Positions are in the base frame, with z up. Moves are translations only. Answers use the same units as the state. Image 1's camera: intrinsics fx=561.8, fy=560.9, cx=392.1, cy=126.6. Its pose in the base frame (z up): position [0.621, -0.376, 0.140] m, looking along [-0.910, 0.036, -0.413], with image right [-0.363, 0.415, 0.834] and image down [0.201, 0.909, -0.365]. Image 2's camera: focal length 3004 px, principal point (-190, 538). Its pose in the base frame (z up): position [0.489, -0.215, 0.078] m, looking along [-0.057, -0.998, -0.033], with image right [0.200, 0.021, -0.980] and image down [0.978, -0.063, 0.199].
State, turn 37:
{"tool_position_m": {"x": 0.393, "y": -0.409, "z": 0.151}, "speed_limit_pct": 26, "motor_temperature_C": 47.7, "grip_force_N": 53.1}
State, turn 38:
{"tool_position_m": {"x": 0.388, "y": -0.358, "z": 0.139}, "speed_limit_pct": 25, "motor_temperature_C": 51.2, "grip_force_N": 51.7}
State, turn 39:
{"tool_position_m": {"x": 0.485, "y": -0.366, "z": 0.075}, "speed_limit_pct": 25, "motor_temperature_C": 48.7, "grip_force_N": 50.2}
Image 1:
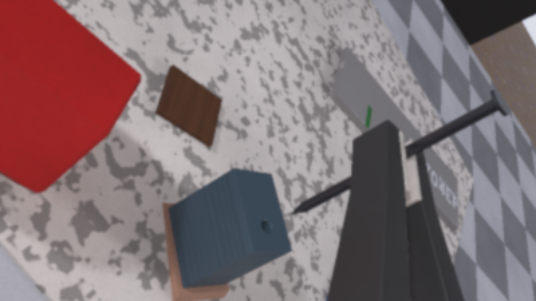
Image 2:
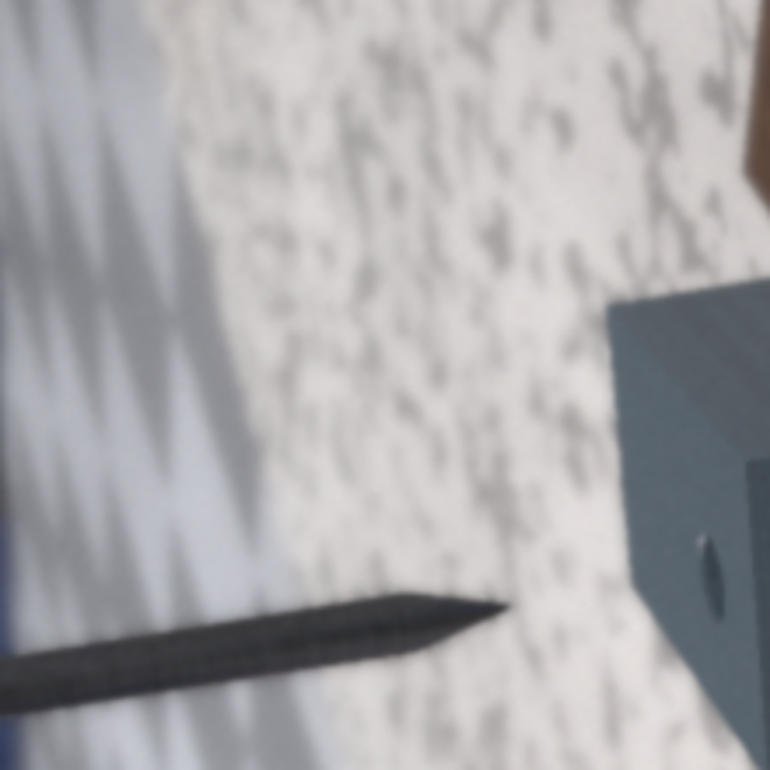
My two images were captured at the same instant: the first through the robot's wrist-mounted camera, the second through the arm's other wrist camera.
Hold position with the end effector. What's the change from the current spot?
{"x": 0.000, "y": 0.000, "z": 0.000}

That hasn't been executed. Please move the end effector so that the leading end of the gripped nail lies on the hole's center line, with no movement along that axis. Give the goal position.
{"x": 0.485, "y": -0.366, "z": 0.075}
